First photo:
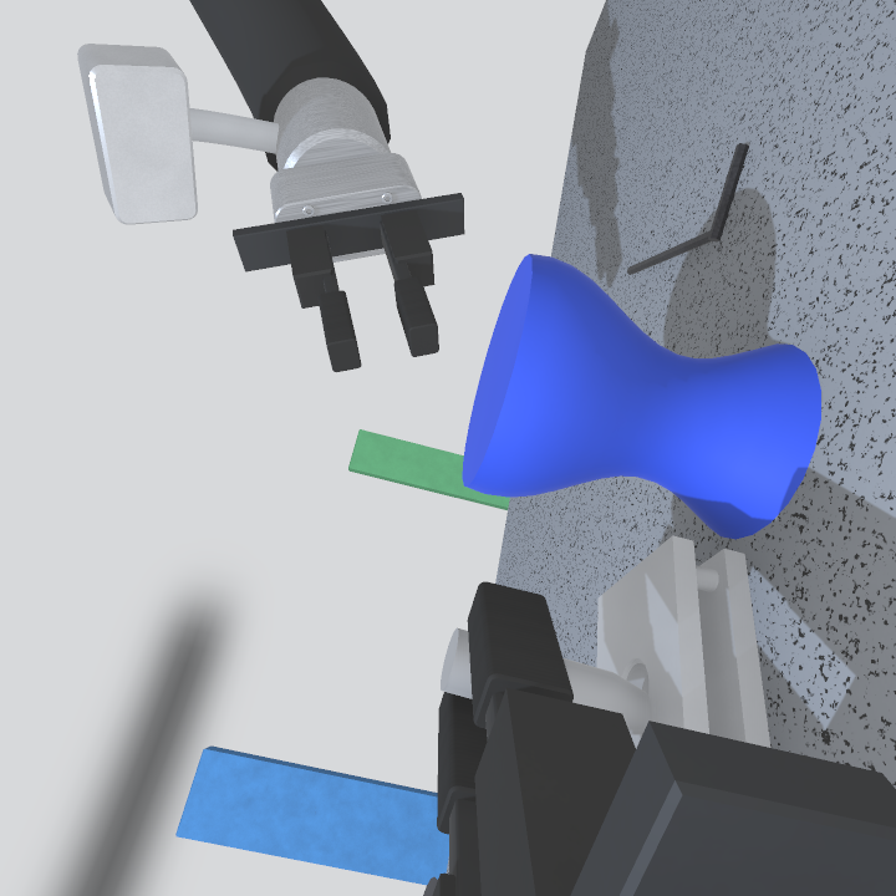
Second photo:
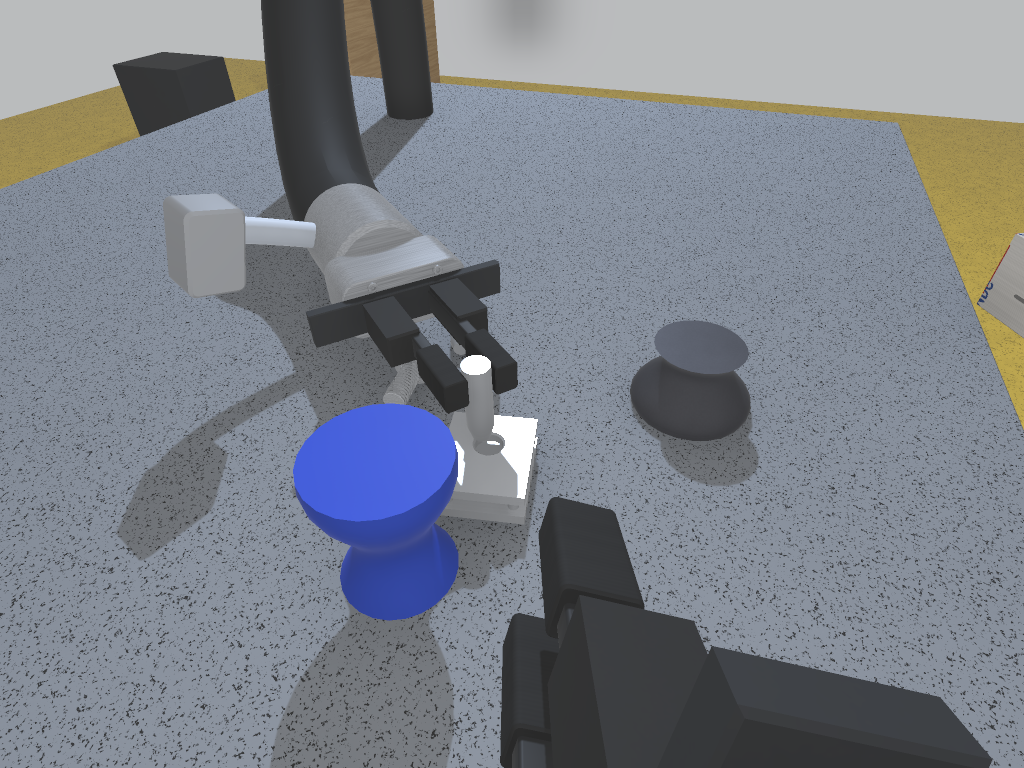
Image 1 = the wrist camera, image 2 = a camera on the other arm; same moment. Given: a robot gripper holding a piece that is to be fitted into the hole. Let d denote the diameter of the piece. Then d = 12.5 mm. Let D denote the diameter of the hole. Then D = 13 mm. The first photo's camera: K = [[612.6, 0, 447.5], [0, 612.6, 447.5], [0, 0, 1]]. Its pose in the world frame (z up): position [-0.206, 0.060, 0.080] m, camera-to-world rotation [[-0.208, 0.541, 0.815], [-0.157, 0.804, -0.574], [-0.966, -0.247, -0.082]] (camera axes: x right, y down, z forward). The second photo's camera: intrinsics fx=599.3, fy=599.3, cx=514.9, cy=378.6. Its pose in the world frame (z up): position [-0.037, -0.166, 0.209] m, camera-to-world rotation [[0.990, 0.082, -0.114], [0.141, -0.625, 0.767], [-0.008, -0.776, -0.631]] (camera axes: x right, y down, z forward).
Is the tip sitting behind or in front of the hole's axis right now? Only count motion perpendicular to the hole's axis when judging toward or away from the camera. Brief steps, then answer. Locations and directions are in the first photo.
The first photo: tip at (641, 712), hole at (633, 693)
The second photo: tip at (481, 434), hole at (489, 443)
Let g be the gap along the axis, d the offset away from the first photo's camera, and s the offset downward in the first photo
s ≈ 3.5 mm
In the first photo it looks -2.0 mm out along the axis: 0.91 g + 0.42 d - 0.01 s = -2.0
In the second photo it looks -3.1 mm across the axis (right is positive): 0.88 d + 0.48 s = -3.1
Solving: g = 0.3 mm, d = -5.4 mm
Answer: In front
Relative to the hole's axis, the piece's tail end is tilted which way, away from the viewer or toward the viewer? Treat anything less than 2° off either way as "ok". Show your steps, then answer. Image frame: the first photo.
Tip at (641, 712)
30 mm back along its center line: (503, 674)
If it were straight, that would be at (502, 681)
The difference has a component of 0.3 px away from the viewer
At about 1.21 px/mm, that's 0.3 / 1.21 = 0.2 mm
Its tail end leans asin(0.2 / 30) = 0° that way
Answer: ok
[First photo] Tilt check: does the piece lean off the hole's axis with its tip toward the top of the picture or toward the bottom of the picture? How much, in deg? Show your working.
Tip at (641, 712)
30 mm back along its center line: (503, 674)
If it were straight, that would be at (502, 681)
The difference has a component of 7.5 px toward the top of the picture
At about 5.21 px/mm, that's 7.5 / 5.21 = 1.4 mm
Its tail end leans asin(1.4 / 30) = 3° that way, so its tip points toward the bottom of the picture
Answer: Down, 3°
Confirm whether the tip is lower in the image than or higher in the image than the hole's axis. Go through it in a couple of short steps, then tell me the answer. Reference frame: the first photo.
Tip at (641, 712), hole at (633, 693)
Gap along the axis ≈ 0.4 mm
Pushed straight in, it lands at (642, 713)
Its miss has a component of 17.3 px toward the bottom of the picture
Scale that way ≈ 5.01 px/mm
Offset = 17.3 / 5.01 = 3.5 mm
Answer: Lower
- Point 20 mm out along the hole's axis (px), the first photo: (545, 673)
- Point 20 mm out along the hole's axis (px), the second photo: (487, 410)
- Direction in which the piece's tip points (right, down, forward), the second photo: [0.02, 0.75, 0.67]
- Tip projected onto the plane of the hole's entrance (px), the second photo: (481, 434)
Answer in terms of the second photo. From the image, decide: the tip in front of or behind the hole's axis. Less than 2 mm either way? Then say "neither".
Behind
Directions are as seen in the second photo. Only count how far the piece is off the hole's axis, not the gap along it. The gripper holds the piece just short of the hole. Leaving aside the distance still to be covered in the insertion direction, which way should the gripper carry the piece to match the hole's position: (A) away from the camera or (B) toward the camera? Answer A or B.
B
